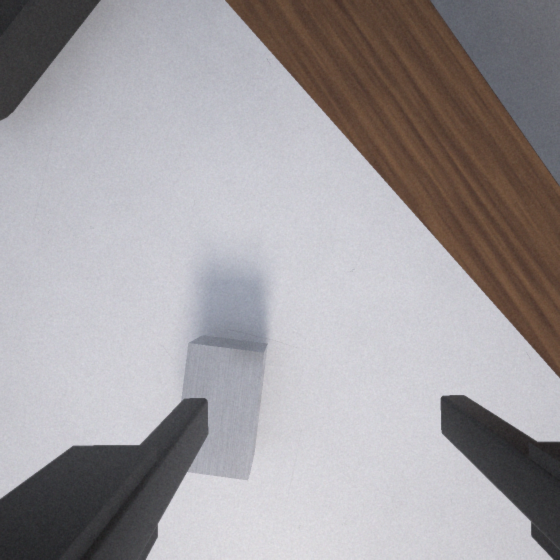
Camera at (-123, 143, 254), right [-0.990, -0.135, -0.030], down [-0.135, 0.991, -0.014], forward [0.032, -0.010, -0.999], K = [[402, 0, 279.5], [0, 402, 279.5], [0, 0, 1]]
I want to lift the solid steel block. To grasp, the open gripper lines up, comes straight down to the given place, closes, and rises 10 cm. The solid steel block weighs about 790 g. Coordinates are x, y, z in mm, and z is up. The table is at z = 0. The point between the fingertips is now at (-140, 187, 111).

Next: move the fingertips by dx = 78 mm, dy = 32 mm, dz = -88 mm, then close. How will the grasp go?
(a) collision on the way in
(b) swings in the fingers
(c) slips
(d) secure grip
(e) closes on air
a

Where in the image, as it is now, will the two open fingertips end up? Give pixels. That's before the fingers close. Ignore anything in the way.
(100, 402) and (240, 400)

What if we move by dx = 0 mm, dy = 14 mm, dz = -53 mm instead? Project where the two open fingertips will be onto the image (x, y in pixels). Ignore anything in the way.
(227, 410) and (395, 409)

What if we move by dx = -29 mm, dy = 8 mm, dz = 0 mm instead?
(287, 450) and (521, 448)

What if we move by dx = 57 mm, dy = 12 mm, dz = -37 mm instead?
(97, 398) and (277, 396)

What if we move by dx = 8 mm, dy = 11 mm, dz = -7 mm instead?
(186, 437) and (405, 435)

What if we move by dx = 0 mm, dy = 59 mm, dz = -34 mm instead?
(206, 525) and (393, 524)

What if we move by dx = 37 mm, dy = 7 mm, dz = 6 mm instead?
(95, 427) and (332, 424)

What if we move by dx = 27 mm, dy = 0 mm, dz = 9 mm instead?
(125, 413) and (368, 411)

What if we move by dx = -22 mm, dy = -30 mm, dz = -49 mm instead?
(285, 326) and (457, 323)
